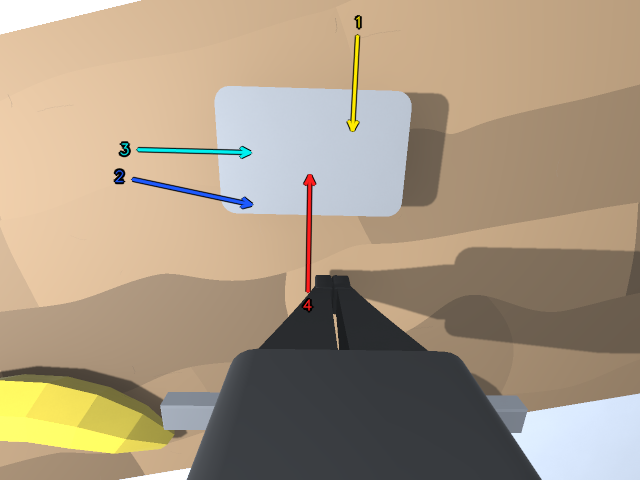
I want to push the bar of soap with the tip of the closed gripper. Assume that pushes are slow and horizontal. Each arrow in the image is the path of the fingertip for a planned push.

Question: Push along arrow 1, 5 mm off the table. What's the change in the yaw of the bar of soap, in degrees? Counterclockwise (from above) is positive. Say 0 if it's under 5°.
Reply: -13

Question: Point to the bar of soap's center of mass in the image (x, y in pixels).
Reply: (312, 154)
